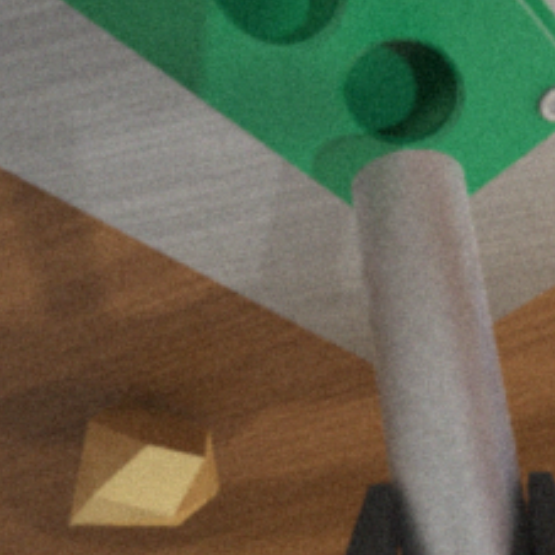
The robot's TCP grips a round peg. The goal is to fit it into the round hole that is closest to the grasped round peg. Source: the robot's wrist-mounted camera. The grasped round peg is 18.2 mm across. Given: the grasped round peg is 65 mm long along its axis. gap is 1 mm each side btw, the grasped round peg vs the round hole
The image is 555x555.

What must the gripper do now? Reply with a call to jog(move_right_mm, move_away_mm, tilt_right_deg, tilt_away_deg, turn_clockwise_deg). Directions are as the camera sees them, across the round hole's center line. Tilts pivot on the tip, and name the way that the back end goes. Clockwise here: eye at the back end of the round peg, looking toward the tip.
jog(0.0, -1.9, -4, -19, 0)
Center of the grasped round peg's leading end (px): (407, 183)
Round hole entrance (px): (401, 100)
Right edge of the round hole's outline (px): (457, 95)
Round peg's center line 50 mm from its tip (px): (457, 495)
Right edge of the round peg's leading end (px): (463, 176)
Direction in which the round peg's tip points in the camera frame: [-0.15, -0.95, 0.28]
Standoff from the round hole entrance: 20.7 mm
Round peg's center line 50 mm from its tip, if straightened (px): (429, 462)
